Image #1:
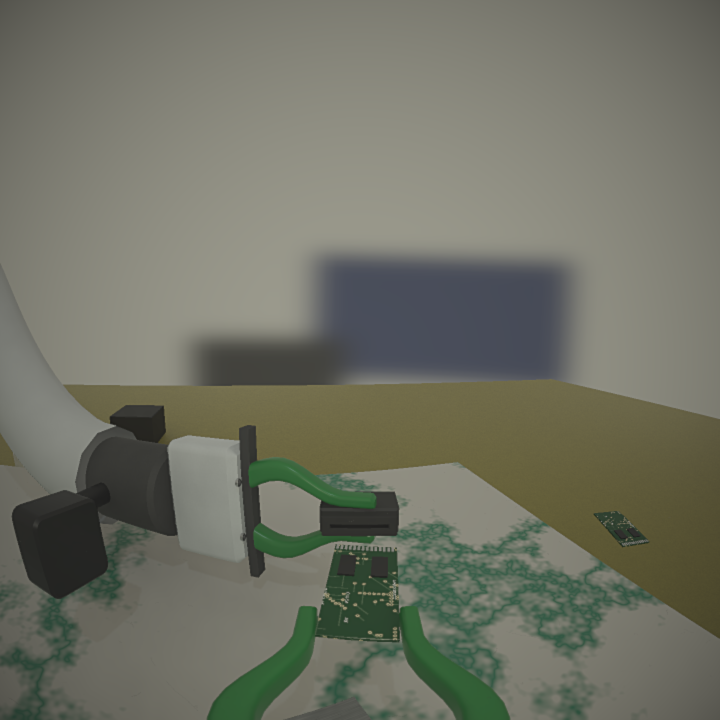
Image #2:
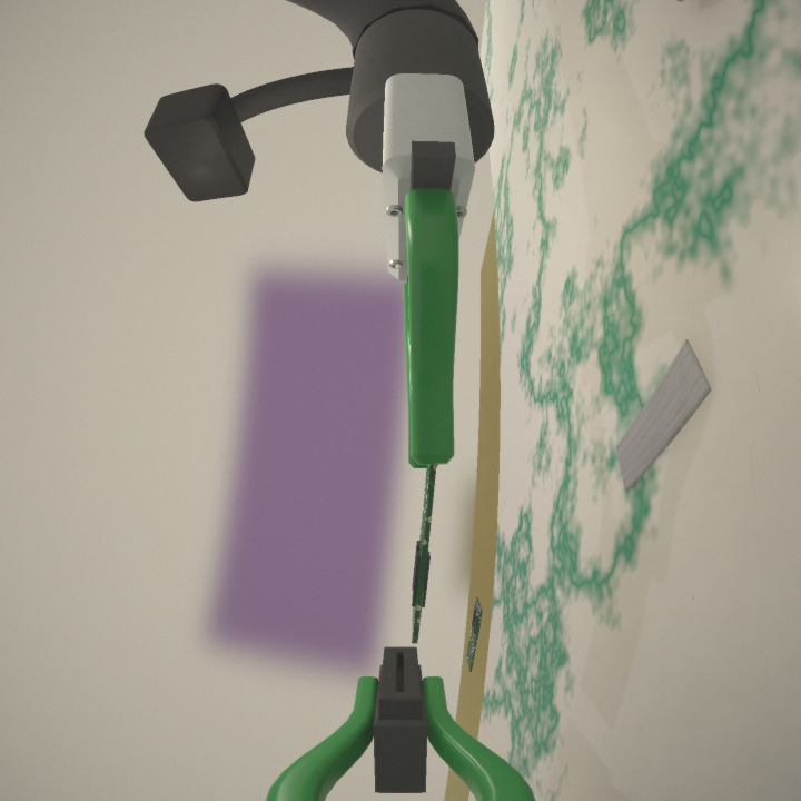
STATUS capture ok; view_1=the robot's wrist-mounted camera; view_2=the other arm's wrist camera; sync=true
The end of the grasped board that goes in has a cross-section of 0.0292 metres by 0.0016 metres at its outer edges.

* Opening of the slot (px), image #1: (359, 526)
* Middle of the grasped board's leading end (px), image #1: (366, 547)
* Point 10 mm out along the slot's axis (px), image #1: (359, 535)
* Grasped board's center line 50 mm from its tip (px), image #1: (359, 618)
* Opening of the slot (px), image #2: (400, 669)
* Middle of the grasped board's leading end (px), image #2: (414, 623)
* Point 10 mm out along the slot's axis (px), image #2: (400, 640)
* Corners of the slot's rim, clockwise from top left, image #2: (397, 651), (403, 651), (404, 691), (396, 691)
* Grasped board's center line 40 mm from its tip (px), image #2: (428, 497)
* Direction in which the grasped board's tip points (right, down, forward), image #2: [-0.09, 0.99, -0.12]
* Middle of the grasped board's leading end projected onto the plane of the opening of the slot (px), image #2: (414, 665)
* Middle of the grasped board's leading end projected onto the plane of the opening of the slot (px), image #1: (365, 534)
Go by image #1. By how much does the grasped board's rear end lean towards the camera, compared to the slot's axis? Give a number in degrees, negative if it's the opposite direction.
-5.3
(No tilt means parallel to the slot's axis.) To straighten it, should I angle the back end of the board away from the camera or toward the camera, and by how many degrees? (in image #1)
Toward the camera, 5.3 degrees
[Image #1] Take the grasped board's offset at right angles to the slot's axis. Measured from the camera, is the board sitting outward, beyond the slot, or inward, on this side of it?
Outward
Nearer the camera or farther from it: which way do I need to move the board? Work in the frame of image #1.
Nearer the camera.
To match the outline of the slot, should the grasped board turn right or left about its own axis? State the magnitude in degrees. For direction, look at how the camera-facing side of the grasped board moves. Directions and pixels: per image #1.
Left, 1.8 degrees
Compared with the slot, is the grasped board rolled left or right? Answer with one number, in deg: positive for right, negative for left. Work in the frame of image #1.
1.8
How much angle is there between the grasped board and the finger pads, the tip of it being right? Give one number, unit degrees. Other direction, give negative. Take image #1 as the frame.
4.0
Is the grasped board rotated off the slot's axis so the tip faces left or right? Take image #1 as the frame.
Right
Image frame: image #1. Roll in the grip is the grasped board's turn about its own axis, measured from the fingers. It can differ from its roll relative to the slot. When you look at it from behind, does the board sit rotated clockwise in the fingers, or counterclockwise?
clockwise
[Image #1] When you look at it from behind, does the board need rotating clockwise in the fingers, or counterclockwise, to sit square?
counterclockwise
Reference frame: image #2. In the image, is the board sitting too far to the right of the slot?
Yes
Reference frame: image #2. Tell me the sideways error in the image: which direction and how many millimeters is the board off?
Right, 4.3 mm
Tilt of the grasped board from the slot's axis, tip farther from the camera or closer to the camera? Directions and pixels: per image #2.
Farther
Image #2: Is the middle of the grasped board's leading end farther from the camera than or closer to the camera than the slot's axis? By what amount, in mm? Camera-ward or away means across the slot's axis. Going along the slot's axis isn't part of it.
Farther, 3.3 mm
